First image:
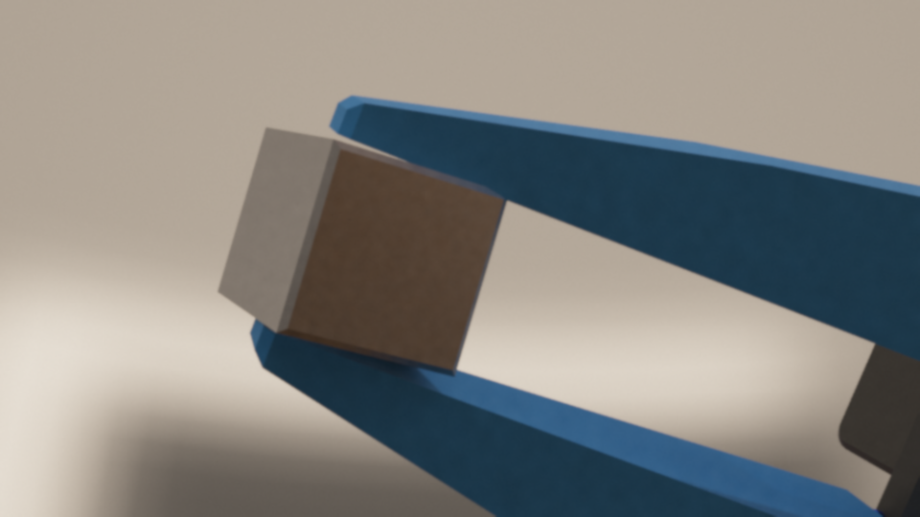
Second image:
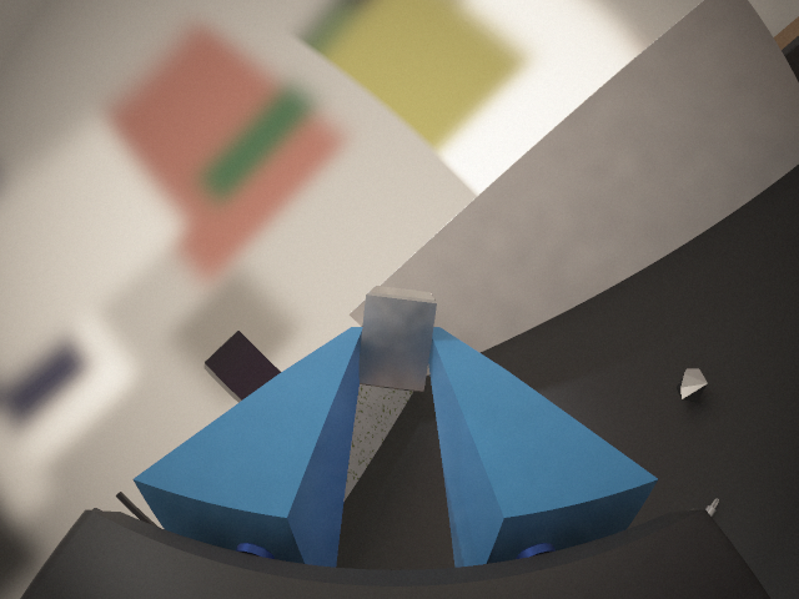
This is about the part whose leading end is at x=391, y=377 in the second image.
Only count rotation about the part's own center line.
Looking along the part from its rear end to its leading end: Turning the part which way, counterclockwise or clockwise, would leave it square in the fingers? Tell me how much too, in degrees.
3 degrees counterclockwise

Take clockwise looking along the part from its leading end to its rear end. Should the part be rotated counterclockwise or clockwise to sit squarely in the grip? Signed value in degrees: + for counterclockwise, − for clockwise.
-3

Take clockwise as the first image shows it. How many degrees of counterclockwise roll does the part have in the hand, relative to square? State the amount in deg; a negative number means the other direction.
3

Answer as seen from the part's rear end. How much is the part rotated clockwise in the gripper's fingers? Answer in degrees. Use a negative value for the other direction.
3
